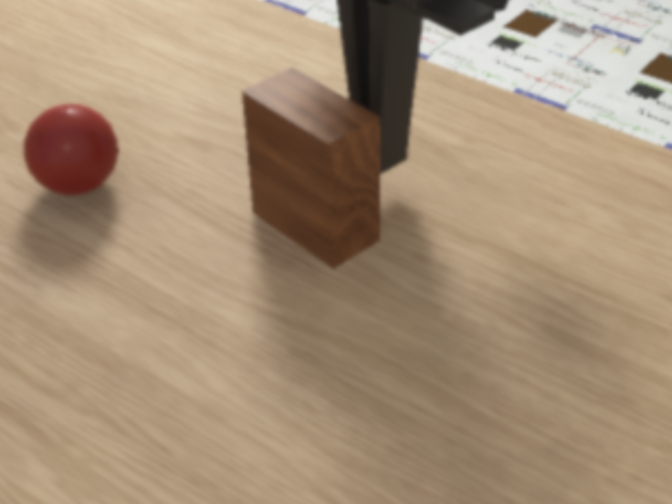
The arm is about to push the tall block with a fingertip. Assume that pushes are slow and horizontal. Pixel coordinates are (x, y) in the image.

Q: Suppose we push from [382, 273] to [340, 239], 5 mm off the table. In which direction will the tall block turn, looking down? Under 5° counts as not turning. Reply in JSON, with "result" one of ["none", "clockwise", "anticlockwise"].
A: {"result": "none"}
